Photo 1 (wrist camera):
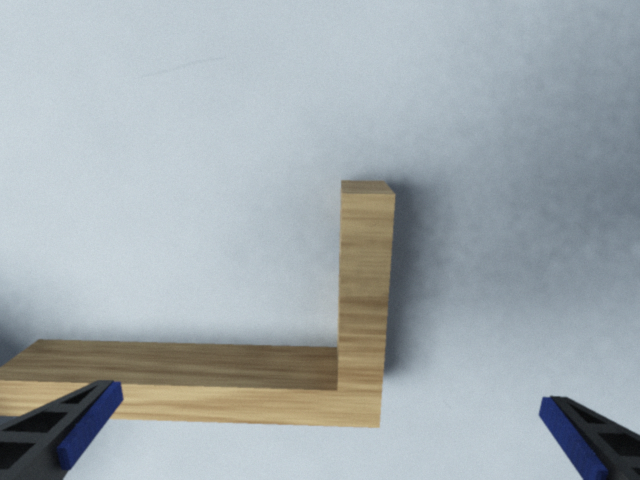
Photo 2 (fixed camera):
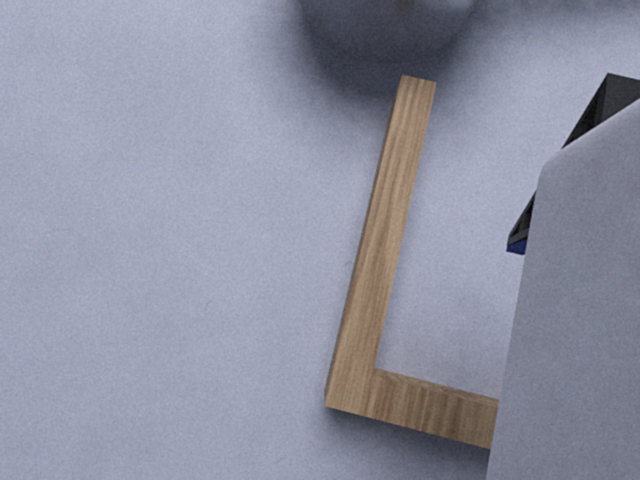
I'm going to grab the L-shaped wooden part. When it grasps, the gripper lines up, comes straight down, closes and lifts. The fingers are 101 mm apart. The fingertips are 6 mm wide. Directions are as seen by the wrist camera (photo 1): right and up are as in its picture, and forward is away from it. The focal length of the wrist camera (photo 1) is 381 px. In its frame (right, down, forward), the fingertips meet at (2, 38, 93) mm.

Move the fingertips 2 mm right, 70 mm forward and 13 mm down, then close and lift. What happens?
A finger hits the L-shaped wooden part on the way in.
